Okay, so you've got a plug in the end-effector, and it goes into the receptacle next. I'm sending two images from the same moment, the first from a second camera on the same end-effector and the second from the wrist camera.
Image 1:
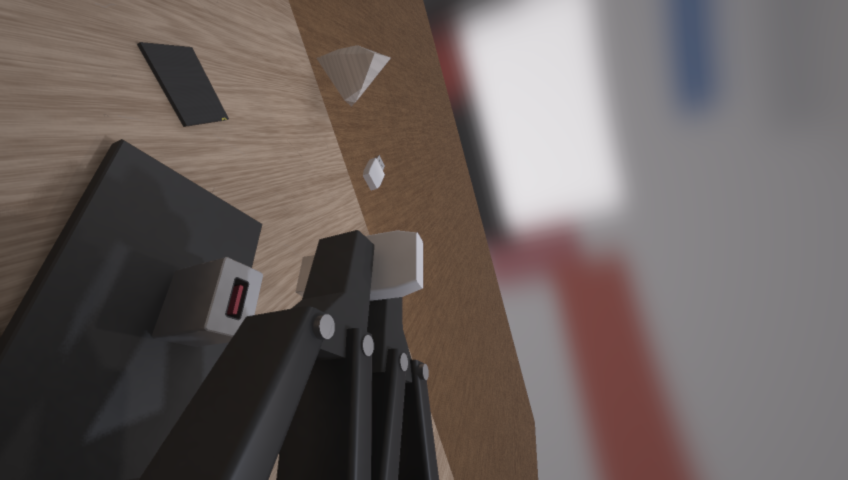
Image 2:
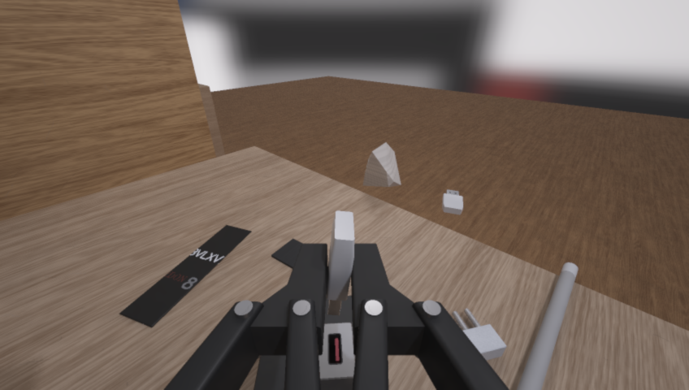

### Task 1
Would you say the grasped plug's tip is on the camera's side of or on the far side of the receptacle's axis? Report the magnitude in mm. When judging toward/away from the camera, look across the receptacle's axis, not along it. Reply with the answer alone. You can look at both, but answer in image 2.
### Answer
2.9 mm to the far side
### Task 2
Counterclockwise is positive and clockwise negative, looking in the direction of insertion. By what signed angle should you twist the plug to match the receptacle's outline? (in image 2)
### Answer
+3°
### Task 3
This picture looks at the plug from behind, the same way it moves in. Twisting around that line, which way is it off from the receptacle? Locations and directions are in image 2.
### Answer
Clockwise.
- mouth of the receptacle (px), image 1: (237, 298)
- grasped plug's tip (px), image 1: (302, 276)
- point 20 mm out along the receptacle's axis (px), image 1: (285, 288)
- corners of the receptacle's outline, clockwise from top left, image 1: (235, 277), (248, 282), (239, 319), (225, 315)
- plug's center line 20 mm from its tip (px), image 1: (361, 268)
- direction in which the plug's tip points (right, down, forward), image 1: [-0.96, 0.16, 0.24]
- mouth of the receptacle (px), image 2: (334, 348)
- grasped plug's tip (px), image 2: (334, 302)
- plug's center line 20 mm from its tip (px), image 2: (339, 264)
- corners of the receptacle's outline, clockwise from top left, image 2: (328, 334), (340, 333), (341, 363), (329, 363)
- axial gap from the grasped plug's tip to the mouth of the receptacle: 26.1 mm
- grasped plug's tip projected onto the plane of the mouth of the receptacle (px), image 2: (335, 341)
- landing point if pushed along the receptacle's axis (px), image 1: (240, 290)
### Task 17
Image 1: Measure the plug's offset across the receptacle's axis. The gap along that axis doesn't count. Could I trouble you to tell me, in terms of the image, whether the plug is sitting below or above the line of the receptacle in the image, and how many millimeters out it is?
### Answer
Above, 2.5 mm
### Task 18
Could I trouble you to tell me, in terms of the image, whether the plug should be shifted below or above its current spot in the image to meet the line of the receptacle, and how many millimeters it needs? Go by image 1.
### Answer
Below, 2.5 mm
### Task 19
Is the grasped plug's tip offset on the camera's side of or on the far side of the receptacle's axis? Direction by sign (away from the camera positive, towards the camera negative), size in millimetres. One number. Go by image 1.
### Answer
1.4
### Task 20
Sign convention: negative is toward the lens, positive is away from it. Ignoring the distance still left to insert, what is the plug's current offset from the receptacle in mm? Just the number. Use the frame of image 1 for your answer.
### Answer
1.4
